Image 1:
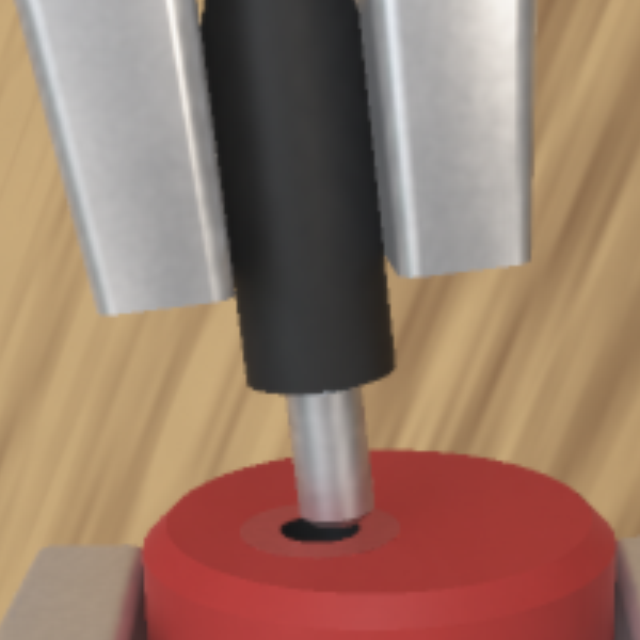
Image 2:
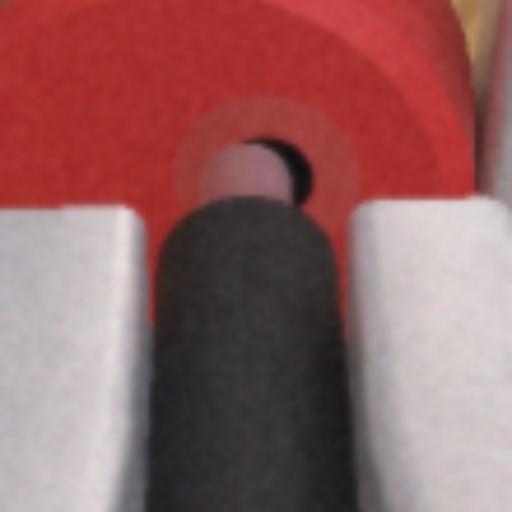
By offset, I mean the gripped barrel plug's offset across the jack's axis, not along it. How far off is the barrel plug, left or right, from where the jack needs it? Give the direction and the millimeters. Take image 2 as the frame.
1.4 mm left
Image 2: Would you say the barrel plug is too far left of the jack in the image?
Yes
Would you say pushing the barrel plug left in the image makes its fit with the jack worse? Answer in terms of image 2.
Yes
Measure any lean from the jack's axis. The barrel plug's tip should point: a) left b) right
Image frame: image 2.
b
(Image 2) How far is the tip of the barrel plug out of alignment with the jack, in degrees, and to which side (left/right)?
5.2 degrees, left
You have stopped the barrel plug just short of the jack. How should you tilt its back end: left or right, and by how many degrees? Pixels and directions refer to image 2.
Left, 5.2°
